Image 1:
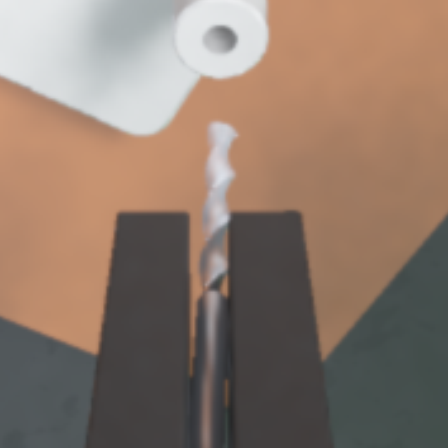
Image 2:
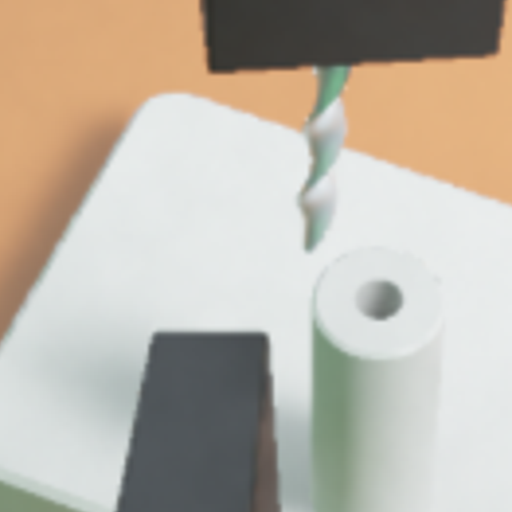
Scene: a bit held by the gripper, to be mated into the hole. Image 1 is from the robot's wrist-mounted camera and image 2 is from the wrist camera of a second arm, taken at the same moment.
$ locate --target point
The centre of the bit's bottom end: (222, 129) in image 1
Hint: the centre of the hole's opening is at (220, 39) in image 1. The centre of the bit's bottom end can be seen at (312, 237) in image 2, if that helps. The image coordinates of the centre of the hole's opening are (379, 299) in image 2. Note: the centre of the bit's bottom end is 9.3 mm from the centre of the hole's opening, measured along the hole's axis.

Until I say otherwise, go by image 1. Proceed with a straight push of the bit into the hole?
Not yet. Tilt the bit's rear end 3.8° further from the camera, pivoting on its leading end. Move the bit 5 mm nearer to the camera. Then guide it straight in.
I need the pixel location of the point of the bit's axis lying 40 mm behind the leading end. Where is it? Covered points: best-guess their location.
(209, 369)
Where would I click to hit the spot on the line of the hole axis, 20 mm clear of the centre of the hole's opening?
(221, 149)
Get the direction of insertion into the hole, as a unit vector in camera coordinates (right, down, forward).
[0.01, -0.68, 0.73]
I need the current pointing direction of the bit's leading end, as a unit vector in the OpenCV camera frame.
[0.04, -0.63, 0.77]
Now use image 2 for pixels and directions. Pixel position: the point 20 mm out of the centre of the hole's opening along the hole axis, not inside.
(385, 142)
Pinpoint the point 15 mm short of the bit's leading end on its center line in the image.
(325, 106)
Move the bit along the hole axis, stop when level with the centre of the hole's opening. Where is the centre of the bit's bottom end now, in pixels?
(312, 307)
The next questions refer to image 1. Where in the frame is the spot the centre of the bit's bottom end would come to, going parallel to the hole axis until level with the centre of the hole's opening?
(221, 79)
